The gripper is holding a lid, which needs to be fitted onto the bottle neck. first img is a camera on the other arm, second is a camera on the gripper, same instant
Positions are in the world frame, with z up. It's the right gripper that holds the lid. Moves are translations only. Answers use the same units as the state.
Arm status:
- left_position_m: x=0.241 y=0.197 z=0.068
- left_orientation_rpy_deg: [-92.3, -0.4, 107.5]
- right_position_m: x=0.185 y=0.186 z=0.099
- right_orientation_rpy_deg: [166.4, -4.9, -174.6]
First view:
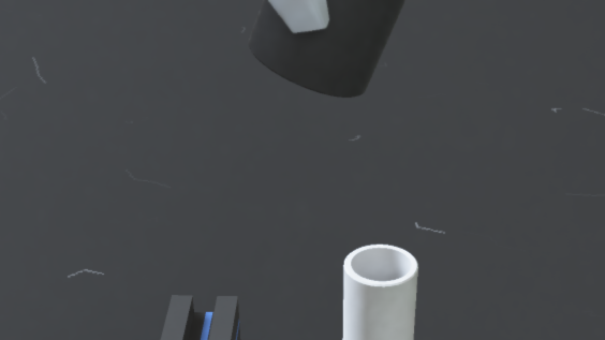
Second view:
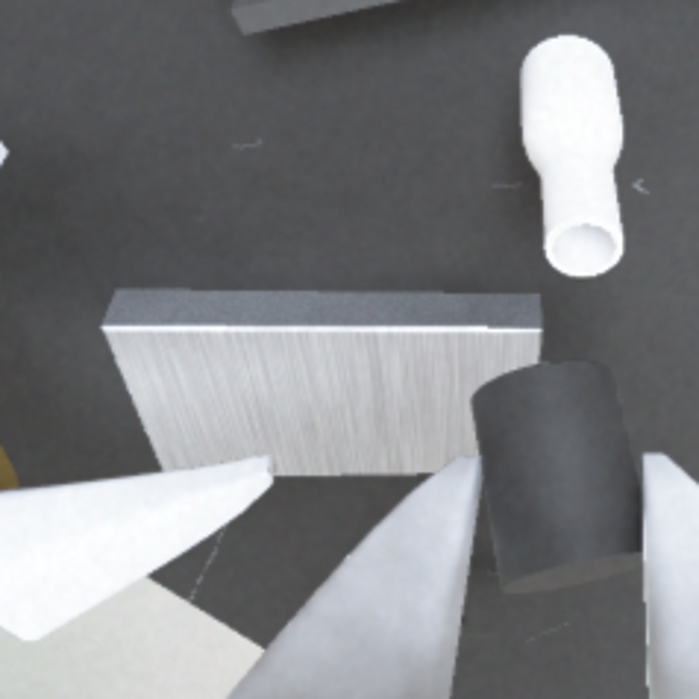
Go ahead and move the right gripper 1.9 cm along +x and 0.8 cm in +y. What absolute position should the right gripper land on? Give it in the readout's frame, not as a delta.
x=0.204 y=0.194 z=0.099

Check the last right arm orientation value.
[166.4, -4.9, -174.6]
